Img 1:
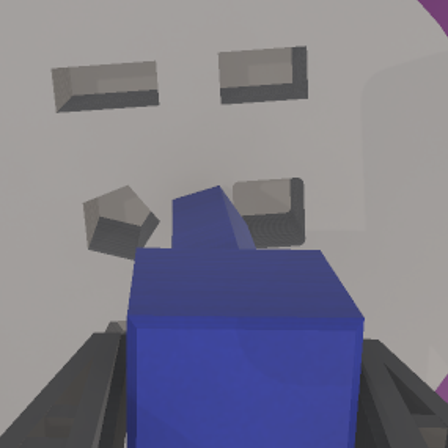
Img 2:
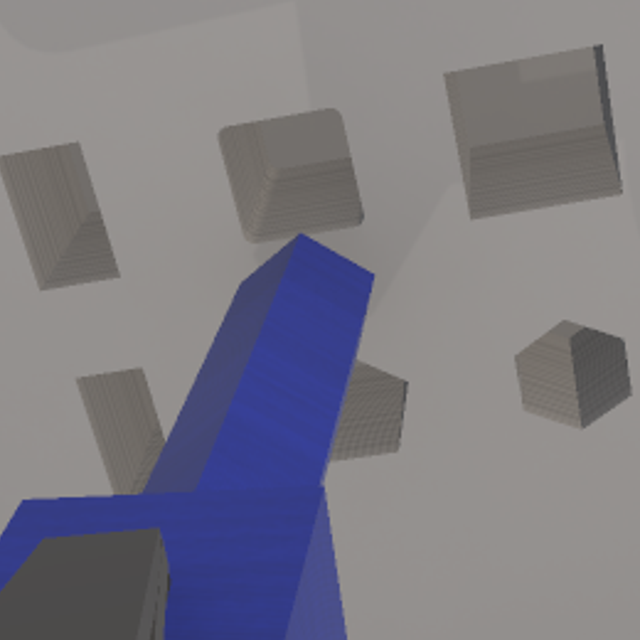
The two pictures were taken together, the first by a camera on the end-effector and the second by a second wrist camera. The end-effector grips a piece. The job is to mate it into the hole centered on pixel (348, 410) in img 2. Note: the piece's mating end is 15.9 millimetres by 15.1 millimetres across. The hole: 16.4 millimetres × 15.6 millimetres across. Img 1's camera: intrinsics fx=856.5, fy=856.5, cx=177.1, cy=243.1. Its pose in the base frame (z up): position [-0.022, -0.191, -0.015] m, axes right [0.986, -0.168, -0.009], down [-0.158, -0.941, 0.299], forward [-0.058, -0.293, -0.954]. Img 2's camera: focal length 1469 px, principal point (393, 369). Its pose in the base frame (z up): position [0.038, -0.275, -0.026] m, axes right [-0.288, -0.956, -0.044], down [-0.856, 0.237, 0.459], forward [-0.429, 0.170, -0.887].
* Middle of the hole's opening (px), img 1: (118, 224)
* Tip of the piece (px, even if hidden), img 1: (205, 223)
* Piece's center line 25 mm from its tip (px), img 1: (211, 256)
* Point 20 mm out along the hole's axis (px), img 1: (110, 254)
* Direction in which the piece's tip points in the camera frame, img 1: [-0.01, -0.25, 0.97]
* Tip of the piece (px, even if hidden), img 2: (310, 297)
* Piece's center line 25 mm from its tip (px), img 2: (275, 396)
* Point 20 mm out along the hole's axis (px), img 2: (335, 496)
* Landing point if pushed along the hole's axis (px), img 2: (314, 281)
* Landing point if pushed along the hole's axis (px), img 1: (204, 217)
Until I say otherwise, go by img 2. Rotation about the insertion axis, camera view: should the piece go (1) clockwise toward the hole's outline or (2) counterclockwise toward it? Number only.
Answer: 2
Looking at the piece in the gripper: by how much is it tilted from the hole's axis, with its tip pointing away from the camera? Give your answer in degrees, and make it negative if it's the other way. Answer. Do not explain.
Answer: 0
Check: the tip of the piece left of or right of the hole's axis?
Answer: Left
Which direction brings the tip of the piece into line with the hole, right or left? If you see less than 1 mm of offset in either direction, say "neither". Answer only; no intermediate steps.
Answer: Right
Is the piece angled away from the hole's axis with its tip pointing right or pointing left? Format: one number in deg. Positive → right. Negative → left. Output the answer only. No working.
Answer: +3
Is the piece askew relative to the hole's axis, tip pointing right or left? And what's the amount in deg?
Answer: 3 degrees right
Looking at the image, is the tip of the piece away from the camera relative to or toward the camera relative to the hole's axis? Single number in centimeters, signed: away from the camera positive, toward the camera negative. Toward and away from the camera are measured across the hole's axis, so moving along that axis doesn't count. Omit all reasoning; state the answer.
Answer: -1.65
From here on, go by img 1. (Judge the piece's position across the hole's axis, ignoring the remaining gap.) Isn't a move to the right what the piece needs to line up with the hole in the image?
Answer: No
